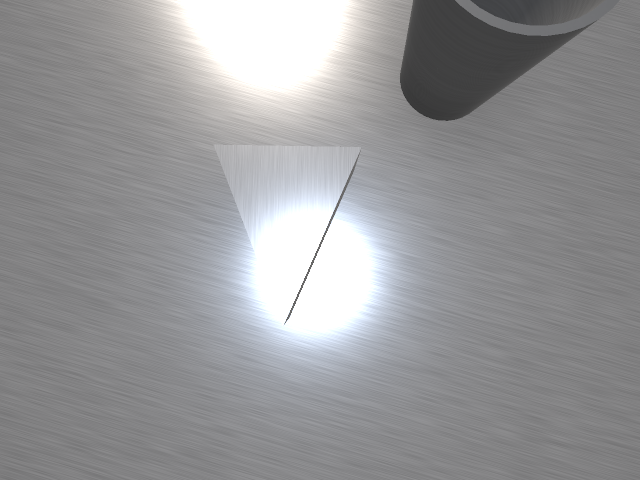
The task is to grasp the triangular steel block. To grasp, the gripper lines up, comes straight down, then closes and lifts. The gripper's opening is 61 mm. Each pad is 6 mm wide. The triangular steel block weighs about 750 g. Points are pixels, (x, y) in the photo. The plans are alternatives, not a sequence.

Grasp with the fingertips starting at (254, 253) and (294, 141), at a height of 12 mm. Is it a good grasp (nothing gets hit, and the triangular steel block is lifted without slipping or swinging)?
No

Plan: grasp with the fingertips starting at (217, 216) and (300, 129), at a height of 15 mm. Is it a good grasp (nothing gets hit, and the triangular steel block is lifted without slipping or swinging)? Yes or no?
No

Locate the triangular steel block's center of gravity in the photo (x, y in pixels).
(289, 211)
